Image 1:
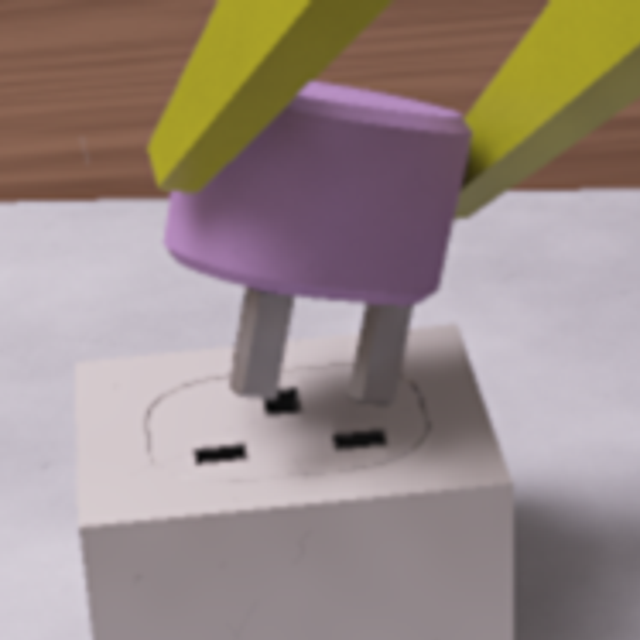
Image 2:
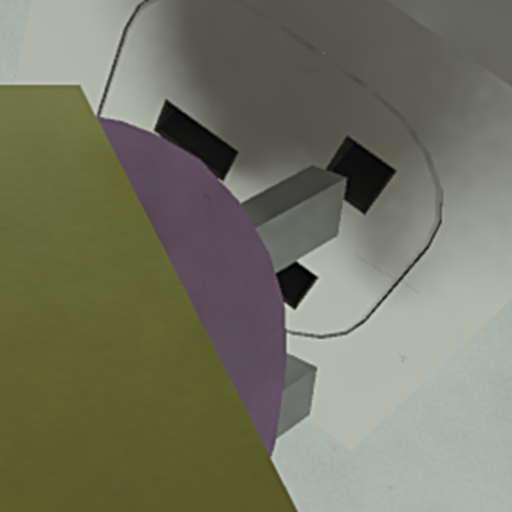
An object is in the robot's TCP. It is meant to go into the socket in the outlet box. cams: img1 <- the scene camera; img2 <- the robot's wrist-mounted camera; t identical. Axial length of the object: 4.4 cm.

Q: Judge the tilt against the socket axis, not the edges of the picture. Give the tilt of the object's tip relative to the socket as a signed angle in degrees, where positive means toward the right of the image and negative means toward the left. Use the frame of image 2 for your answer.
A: +14°
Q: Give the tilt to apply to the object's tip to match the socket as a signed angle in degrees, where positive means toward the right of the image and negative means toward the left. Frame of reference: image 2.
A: -14°
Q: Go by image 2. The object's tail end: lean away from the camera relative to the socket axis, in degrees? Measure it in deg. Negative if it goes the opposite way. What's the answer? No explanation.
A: -14
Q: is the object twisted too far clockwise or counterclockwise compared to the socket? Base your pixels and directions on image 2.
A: counterclockwise
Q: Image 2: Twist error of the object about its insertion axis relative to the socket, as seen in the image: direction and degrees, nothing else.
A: counterclockwise 27°
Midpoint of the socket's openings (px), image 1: (285,421)
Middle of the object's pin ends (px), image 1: (279,383)
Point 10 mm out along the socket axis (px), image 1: (281,362)
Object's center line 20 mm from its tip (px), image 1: (303,254)
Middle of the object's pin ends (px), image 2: (240,262)
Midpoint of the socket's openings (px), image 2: (249,180)
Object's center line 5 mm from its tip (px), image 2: (211,279)
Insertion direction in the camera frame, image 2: [0.61, -0.69, 0.40]
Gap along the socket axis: 8.8 mm
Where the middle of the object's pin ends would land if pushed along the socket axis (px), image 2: (283,211)
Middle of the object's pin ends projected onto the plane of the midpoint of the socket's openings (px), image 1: (282,435)
